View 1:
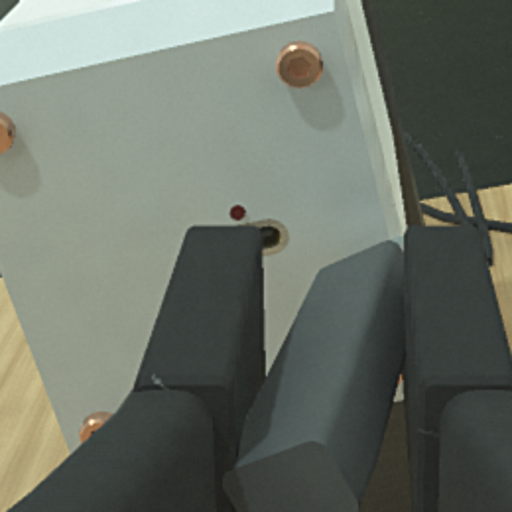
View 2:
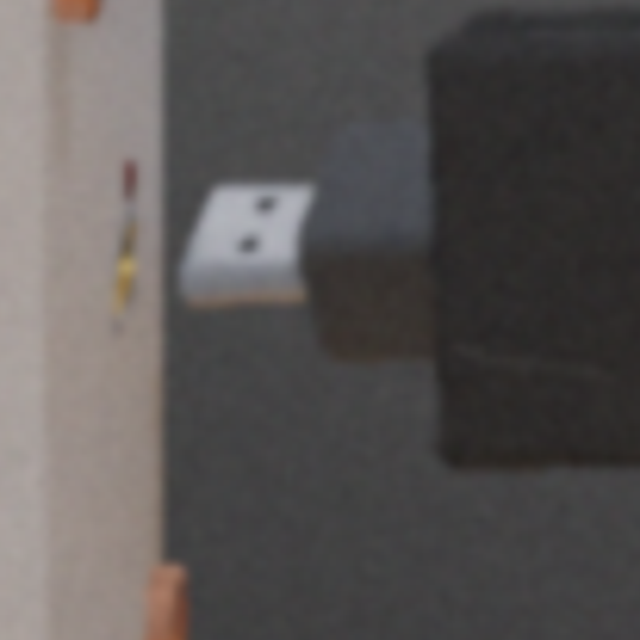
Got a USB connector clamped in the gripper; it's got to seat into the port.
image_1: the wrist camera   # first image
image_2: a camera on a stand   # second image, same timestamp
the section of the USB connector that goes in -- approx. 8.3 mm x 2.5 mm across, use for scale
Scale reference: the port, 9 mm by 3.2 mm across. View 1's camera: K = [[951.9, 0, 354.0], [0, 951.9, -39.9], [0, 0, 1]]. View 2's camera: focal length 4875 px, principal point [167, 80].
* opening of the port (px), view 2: [124, 268]
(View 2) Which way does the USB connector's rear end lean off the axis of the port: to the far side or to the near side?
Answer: near side
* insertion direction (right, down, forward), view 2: [-1.00, -0.03, 0.09]
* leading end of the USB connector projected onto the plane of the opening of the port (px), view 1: [380, 243]
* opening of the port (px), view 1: [246, 241]
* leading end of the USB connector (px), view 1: [381, 252]
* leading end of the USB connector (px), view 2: [200, 246]
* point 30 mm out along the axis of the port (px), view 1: [222, 414]
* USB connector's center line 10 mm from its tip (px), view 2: [388, 240]
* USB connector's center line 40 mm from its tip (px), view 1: [295, 477]
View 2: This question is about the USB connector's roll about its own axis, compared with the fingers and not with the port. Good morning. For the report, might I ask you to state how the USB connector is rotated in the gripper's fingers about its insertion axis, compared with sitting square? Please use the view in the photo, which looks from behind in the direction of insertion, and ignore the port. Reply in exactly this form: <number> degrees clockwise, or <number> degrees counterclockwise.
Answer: 30 degrees counterclockwise
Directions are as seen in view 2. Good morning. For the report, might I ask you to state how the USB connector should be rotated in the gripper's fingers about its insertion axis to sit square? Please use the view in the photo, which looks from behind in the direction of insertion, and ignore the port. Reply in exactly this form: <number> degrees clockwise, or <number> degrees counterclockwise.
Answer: 30 degrees clockwise
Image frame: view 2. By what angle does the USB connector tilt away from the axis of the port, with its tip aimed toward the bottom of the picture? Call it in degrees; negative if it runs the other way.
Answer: 3
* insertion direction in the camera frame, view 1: [-0.03, -0.28, 0.96]
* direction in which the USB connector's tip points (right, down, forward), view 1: [0.21, -0.19, 0.96]
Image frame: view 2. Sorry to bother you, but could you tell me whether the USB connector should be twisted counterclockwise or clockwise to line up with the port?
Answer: Clockwise
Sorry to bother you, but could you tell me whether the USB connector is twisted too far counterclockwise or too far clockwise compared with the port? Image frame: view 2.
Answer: Counterclockwise
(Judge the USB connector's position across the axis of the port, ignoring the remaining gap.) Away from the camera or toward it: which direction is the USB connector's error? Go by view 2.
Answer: Away from the camera.
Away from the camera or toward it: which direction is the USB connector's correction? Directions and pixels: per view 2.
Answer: Toward the camera.
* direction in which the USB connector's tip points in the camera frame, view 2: [-0.94, 0.04, 0.33]
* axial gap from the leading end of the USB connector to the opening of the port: 2.1 mm
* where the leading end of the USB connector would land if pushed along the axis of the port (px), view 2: [158, 245]
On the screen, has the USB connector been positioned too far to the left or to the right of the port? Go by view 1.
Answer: It has been positioned too far to the right.
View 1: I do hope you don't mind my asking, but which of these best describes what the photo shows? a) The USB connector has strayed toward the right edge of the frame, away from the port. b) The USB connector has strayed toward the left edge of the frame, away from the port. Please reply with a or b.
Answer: a
